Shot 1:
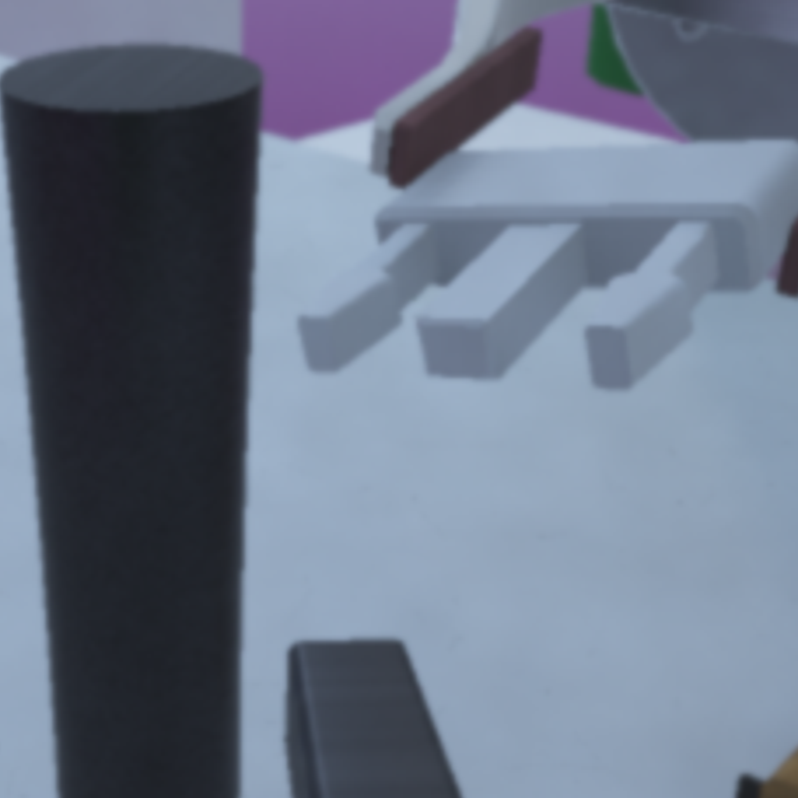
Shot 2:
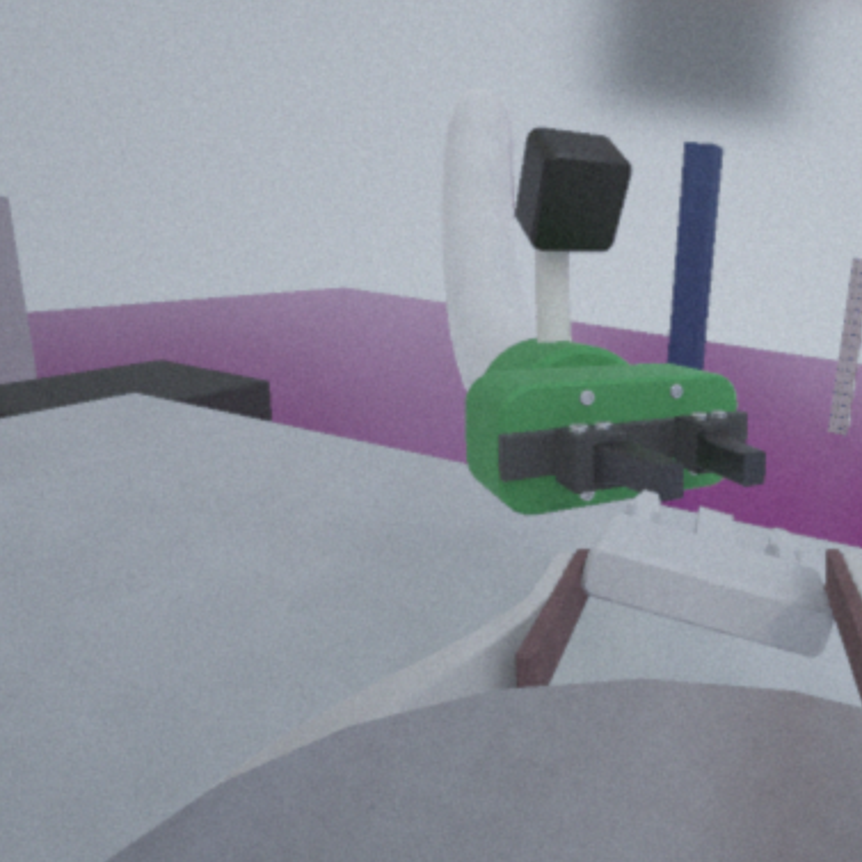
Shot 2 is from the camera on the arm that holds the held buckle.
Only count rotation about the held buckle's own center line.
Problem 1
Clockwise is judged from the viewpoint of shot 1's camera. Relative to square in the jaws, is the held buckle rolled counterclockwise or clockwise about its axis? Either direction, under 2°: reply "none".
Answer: counterclockwise
